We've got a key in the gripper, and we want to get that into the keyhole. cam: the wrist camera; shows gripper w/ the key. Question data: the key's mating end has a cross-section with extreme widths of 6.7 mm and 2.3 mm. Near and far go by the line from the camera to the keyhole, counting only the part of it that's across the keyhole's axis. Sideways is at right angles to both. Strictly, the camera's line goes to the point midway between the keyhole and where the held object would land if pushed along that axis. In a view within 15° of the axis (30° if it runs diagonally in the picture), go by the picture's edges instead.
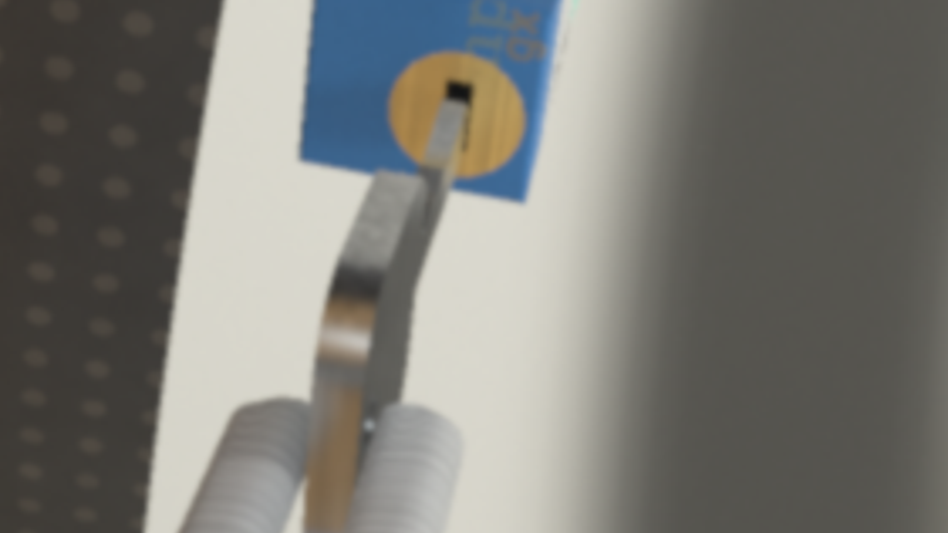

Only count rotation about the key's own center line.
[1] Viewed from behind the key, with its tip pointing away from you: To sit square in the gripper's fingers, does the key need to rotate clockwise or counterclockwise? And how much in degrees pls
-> Counterclockwise, 10°
